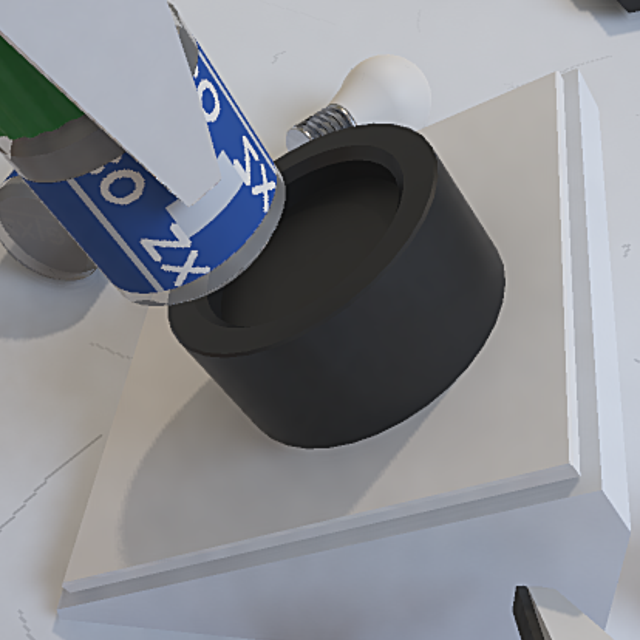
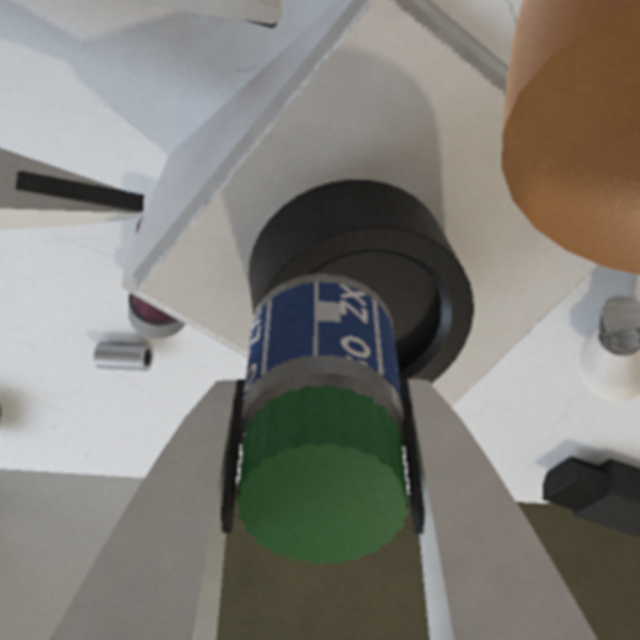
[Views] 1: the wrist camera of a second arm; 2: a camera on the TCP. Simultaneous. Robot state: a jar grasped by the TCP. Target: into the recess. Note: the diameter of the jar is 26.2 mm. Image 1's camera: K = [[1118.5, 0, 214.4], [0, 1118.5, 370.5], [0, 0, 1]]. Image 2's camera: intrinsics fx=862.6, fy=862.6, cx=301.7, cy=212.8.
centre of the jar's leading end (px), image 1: [202, 237]
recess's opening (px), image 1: [293, 233]
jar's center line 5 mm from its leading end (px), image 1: [184, 212]
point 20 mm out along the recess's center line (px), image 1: [217, 134]
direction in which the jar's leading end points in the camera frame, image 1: [0.48, 0.58, 0.66]
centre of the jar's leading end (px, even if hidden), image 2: [322, 326]
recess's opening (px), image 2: [366, 324]
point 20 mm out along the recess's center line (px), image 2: [386, 385]
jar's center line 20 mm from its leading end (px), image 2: [322, 399]
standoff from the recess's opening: 15.8 mm
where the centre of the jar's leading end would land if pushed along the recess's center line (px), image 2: [310, 281]
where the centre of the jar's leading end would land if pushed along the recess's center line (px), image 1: [267, 315]
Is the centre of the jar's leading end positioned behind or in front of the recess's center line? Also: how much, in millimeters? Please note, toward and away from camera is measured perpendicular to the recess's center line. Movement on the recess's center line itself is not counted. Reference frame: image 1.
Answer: 13.2 mm in front
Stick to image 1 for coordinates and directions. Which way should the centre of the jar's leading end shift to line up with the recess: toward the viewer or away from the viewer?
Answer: away
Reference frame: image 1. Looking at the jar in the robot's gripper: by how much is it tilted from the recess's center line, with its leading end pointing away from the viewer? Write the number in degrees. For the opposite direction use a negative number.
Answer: 8
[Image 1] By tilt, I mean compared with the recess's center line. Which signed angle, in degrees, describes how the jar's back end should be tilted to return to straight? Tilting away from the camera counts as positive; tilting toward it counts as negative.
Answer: +8°
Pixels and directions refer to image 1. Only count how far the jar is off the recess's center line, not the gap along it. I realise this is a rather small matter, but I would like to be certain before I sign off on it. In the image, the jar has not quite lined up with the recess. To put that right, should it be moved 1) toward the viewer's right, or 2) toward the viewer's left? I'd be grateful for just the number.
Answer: 1
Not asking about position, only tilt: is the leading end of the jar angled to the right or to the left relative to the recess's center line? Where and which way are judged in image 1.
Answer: left
